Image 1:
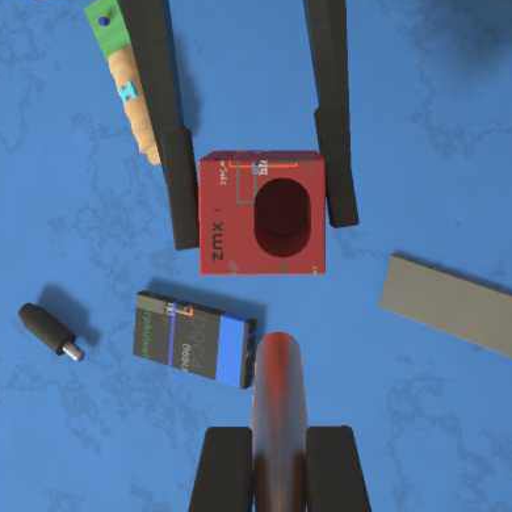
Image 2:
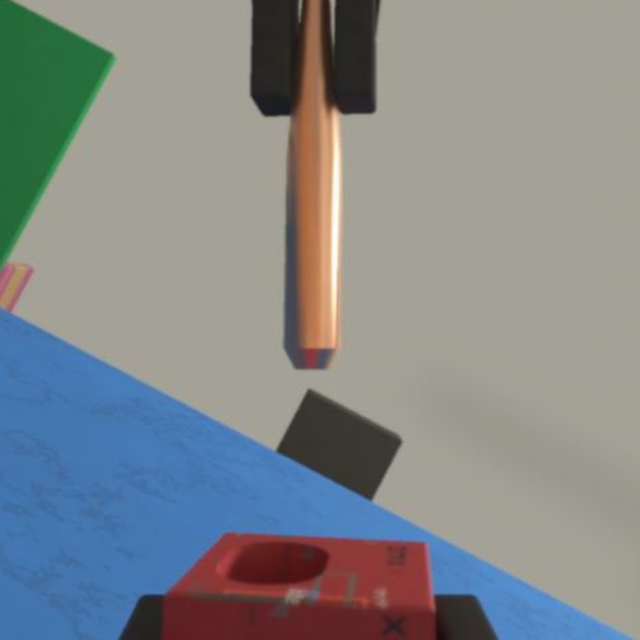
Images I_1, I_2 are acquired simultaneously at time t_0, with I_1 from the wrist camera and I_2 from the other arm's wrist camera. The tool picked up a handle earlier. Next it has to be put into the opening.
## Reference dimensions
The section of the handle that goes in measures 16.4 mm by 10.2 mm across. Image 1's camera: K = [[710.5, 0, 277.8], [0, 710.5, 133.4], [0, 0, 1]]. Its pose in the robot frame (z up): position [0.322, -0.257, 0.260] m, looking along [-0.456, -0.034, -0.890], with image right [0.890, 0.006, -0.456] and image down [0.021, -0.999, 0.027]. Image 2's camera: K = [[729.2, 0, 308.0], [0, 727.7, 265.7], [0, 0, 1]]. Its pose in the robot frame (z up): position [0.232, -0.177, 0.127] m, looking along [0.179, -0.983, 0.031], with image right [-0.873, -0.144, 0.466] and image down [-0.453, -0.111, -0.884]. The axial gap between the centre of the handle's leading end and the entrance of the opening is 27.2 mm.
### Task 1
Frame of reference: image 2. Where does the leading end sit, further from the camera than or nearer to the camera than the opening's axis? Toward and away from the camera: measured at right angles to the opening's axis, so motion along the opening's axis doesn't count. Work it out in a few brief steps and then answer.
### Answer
Leading end at (311, 369), opening at (275, 561)
Gap along the axis ≈ 27.2 mm
Pushed straight in, it lands at (309, 516)
Its miss has a component of 44.8 px further from the camera
Scale that way ≈ 1.55 px/mm
Offset = 44.8 / 1.55 = 28.9 mm
Answer: Further
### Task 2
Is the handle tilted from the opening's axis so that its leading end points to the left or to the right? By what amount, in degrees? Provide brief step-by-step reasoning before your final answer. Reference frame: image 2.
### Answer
Leading end at (311, 369)
50 mm back along its center line: (315, 115)
If it were straight, that would be at (315, 115)
The difference has a component of 0.3 px to the left
At about 5.04 px/mm, that's 0.3 / 5.04 = 0.1 mm
Its back end leans asin(0.1 / 50) = 0° that way
Answer: 0°
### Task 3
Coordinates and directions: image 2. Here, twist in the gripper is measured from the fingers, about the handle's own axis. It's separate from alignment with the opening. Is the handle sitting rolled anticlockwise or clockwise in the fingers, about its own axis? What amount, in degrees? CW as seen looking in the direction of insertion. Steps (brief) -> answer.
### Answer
Across its leading end, its midline runs from (296, 368) to (327, 369)
Square in the fingers, that would run from (296, 368) to (327, 369)
So it's rolled about 0°
Answer: 0°
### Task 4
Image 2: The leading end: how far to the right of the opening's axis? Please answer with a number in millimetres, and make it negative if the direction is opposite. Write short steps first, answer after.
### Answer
Leading end at (311, 369), opening at (275, 561)
Gap along the axis ≈ 27.2 mm
Pushed straight in, it lands at (309, 516)
Its miss has a component of 33.6 px to the right
Scale that way ≈ 5.99 px/mm
Offset = 33.6 / 5.99 = 5.6 mm
Answer: 5.6
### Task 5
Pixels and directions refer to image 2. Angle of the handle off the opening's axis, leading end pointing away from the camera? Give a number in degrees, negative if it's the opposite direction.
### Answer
0
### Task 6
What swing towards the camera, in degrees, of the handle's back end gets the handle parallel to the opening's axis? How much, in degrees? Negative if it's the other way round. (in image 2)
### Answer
0
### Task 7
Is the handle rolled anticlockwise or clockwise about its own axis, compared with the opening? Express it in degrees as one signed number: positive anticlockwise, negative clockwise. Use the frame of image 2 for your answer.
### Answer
0
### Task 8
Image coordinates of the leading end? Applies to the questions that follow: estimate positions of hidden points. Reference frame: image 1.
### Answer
(278, 360)
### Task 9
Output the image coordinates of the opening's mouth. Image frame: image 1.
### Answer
(282, 217)
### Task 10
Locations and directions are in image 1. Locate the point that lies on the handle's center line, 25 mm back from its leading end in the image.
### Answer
(279, 405)
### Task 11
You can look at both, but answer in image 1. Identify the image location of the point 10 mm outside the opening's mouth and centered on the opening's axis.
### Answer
(282, 223)
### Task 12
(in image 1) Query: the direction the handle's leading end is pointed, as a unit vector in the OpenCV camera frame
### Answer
[0.00, -0.04, 1.00]
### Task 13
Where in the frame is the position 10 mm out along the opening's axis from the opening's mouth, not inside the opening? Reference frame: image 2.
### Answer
(276, 491)
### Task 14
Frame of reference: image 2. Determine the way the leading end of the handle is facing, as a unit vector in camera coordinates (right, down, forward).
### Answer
[-0.01, 0.99, -0.12]
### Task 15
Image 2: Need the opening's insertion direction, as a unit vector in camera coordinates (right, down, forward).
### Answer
[-0.01, 0.99, -0.11]
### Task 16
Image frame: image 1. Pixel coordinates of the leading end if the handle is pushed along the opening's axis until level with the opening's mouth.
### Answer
(278, 325)
